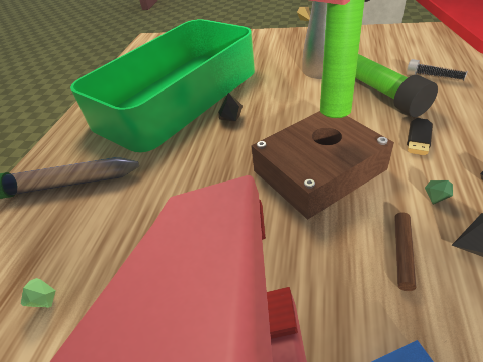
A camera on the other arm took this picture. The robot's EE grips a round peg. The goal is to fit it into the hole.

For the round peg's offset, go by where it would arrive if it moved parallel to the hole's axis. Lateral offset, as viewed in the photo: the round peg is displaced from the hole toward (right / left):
Right

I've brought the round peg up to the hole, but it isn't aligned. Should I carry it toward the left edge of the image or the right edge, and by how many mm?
The left edge, 4.3 mm

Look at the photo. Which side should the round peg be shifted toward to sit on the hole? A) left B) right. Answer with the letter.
A

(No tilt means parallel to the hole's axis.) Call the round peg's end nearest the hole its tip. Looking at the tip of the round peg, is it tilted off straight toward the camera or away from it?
Toward

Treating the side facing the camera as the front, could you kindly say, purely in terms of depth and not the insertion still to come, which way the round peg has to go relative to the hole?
Toward the back
